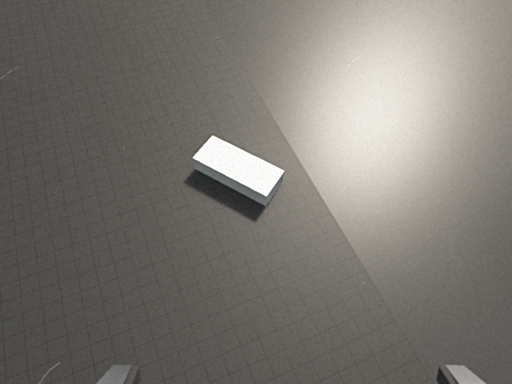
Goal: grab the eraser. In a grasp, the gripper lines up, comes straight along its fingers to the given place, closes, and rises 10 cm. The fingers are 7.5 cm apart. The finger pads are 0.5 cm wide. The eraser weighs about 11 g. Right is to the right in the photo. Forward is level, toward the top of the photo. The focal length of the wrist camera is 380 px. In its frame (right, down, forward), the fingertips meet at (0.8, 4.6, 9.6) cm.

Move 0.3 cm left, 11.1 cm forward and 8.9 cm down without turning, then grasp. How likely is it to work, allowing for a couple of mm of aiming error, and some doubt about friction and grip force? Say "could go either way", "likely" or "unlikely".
unlikely
